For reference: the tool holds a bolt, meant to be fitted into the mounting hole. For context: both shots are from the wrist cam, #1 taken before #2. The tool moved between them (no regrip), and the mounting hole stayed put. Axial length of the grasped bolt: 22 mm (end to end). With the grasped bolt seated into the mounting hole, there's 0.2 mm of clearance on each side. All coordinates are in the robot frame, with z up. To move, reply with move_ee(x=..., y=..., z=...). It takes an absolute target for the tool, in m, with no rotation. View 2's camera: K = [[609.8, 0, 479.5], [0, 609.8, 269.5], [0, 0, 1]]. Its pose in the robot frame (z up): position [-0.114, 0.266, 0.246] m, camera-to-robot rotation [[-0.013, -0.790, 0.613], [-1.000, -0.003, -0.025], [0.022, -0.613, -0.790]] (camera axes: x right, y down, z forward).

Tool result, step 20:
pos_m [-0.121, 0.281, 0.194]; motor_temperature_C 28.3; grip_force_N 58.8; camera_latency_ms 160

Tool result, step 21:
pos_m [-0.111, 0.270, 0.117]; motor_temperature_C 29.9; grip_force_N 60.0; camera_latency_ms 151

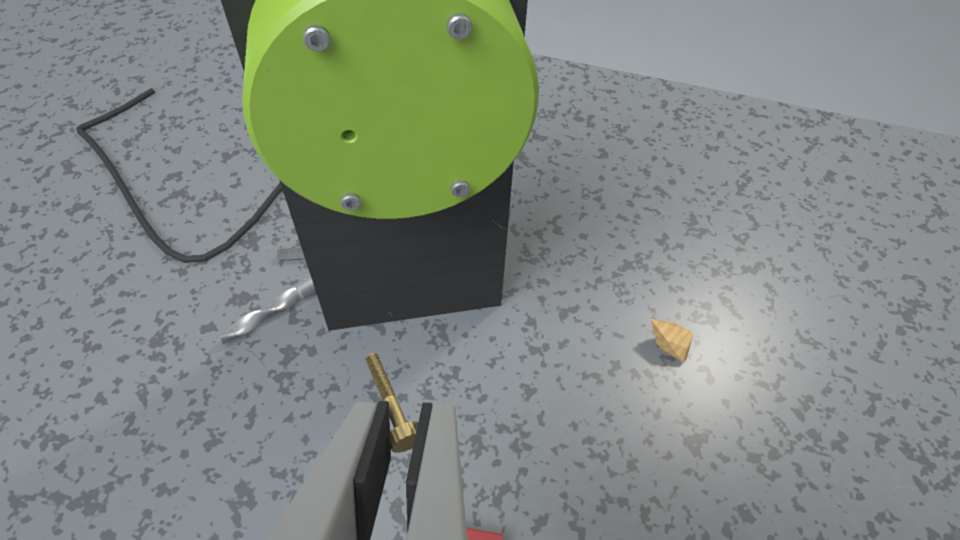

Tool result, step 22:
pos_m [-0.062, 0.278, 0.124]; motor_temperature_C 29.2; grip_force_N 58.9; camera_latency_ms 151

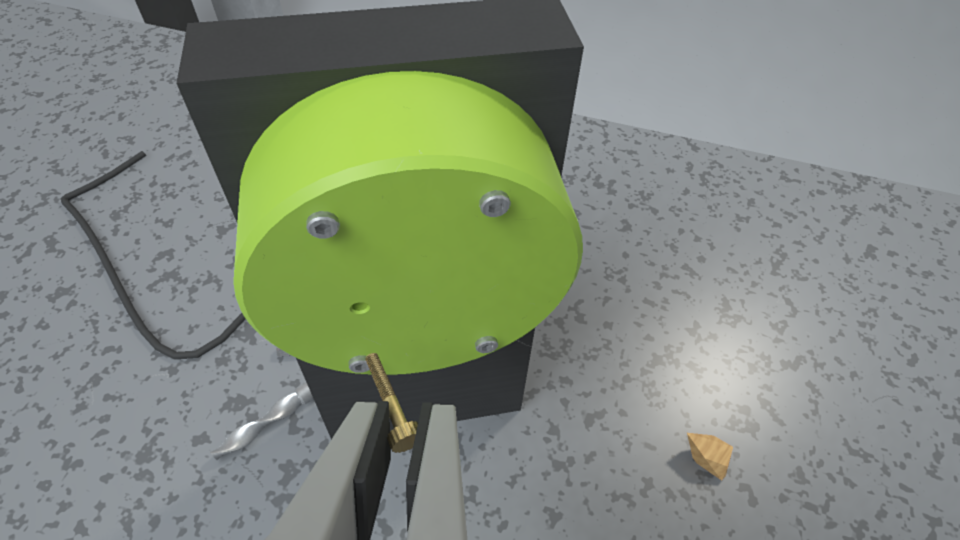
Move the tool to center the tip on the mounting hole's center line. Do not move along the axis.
move_ee(x=-0.062, y=0.279, z=0.129)

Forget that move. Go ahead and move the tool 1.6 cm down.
move_ee(x=-0.062, y=0.278, z=0.108)

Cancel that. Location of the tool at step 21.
[-0.111, 0.270, 0.117]

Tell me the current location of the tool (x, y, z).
[-0.062, 0.278, 0.124]
